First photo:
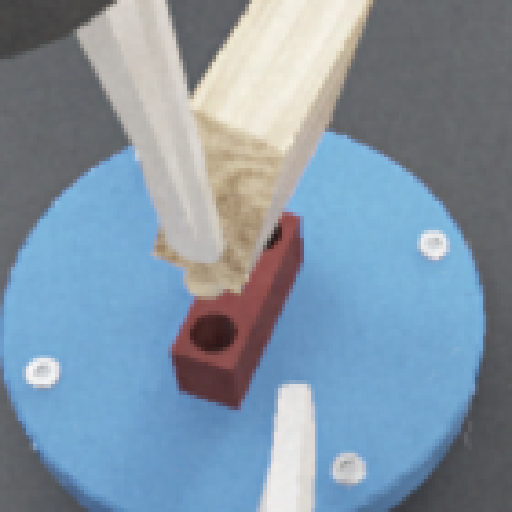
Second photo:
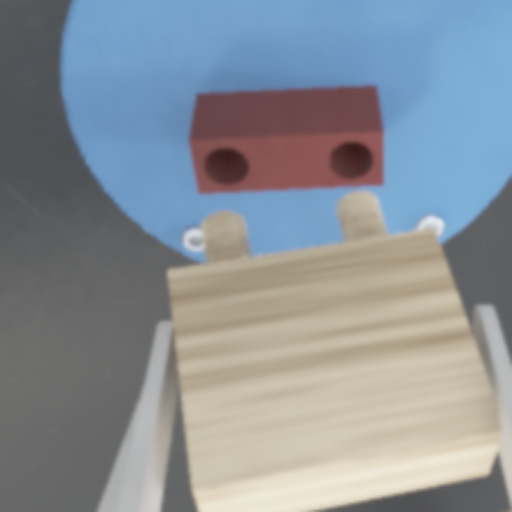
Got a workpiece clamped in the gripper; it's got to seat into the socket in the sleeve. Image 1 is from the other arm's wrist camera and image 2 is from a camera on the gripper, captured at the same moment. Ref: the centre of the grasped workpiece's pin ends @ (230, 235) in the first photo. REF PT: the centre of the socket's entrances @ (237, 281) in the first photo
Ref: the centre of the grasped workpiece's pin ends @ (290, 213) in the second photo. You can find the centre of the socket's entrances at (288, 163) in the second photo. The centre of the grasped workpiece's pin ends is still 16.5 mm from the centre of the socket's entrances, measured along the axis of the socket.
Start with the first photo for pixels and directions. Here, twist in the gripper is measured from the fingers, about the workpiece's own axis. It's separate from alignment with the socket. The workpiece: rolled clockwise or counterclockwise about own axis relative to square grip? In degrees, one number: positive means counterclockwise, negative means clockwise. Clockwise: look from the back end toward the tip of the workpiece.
-2
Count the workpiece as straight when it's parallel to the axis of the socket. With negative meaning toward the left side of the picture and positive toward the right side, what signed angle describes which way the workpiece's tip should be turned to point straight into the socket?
+15°
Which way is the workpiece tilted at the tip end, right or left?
Left
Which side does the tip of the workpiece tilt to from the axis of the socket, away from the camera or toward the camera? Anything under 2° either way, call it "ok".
toward
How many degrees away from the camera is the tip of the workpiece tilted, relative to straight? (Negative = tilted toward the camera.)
-3°
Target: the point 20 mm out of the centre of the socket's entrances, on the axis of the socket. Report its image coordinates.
(230, 227)
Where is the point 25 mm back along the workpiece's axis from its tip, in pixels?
(255, 151)
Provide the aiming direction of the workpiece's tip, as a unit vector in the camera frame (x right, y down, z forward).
[-0.31, 0.55, 0.78]
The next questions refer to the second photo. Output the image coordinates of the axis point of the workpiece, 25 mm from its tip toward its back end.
(315, 323)
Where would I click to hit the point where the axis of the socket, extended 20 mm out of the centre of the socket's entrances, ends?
(288, 226)
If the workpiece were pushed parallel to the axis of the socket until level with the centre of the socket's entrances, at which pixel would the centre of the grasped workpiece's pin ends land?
(290, 162)
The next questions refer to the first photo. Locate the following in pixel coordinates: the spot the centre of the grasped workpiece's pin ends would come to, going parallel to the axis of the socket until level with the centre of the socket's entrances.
(236, 279)
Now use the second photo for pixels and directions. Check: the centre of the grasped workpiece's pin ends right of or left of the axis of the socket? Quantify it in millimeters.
0.3 mm right
